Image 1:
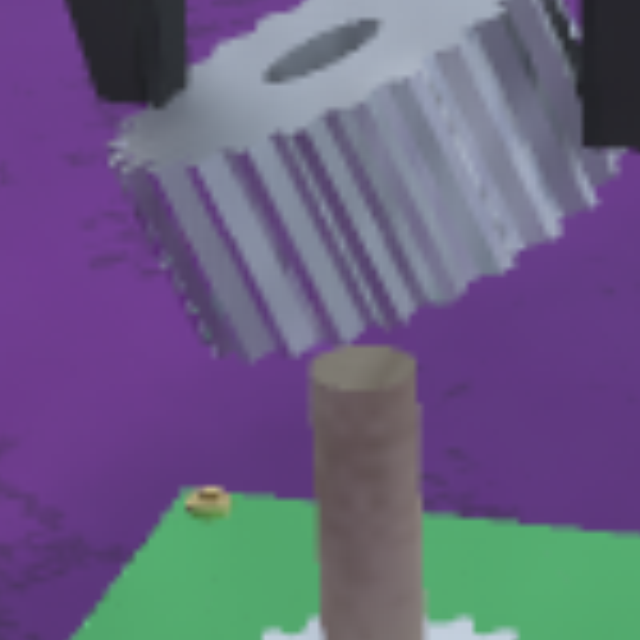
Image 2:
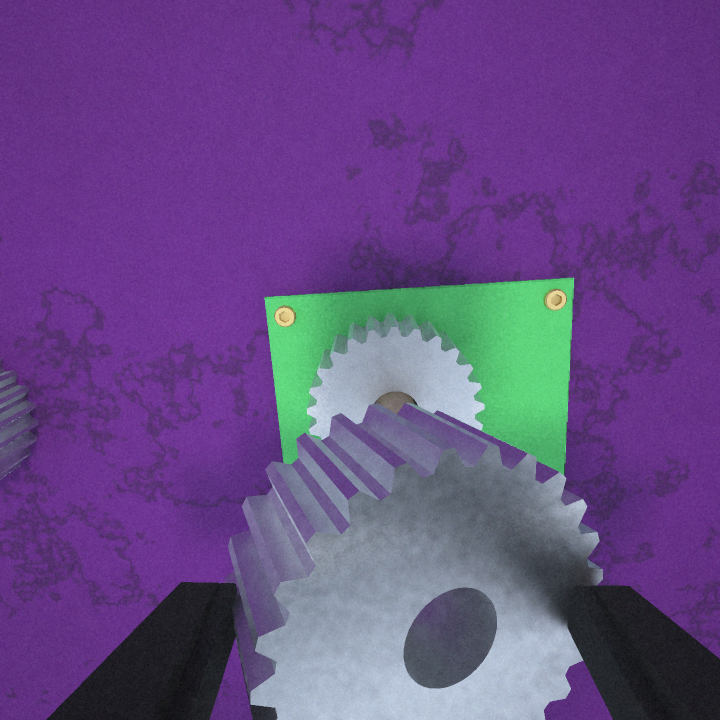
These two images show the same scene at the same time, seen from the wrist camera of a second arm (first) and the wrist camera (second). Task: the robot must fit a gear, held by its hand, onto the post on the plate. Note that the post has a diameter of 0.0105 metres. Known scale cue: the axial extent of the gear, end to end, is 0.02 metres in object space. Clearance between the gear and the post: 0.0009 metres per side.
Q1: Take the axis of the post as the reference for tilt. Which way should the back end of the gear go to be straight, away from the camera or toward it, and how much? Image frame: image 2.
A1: Away from the camera, 3 degrees.
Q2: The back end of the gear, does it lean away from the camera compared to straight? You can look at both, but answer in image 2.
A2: No
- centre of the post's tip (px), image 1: x=362, y=367
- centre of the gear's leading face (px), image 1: x=411, y=232
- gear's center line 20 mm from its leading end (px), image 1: x=322, y=50
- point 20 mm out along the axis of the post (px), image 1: x=355, y=176
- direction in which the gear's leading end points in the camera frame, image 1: [0.42, 0.87, 0.25]
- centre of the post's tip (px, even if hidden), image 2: x=408, y=496
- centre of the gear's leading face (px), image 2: x=380, y=549
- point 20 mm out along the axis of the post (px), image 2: x=420, y=572
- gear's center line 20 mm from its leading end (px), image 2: x=452, y=638
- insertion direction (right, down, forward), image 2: [0.01, -0.26, 0.96]
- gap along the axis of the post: 0.015 m
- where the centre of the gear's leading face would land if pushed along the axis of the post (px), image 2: x=377, y=497
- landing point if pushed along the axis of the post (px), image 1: x=416, y=372
